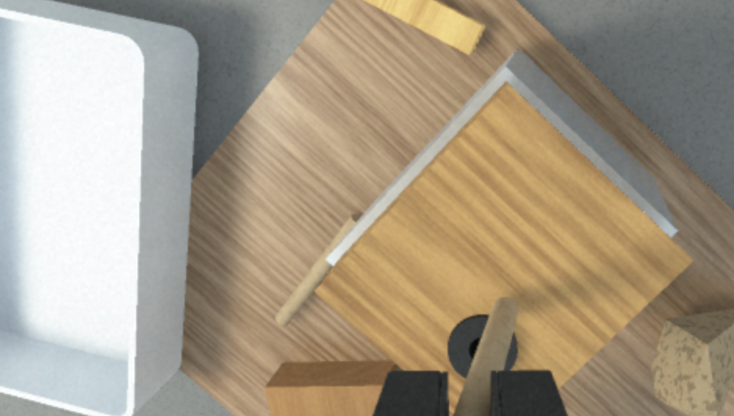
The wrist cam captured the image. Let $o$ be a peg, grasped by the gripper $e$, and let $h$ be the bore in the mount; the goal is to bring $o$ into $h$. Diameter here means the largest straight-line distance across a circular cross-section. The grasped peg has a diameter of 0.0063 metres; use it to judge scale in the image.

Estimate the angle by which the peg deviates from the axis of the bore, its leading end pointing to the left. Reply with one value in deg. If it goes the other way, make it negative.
-8
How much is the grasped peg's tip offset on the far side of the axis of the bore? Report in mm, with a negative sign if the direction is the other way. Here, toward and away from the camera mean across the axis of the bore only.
-10.9
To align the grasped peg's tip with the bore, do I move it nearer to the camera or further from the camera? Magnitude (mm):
10.9 mm further
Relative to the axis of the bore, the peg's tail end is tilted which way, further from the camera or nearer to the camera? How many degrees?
0 degrees
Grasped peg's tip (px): (505, 309)
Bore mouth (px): (482, 350)
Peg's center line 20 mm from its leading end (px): (494, 343)
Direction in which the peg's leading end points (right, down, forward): [0.18, -0.17, 0.97]
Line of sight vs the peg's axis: 23 degrees
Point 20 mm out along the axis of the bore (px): (481, 390)
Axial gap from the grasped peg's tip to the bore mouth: 0.6 mm
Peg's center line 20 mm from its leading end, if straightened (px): (508, 344)
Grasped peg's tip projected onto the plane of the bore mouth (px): (505, 308)
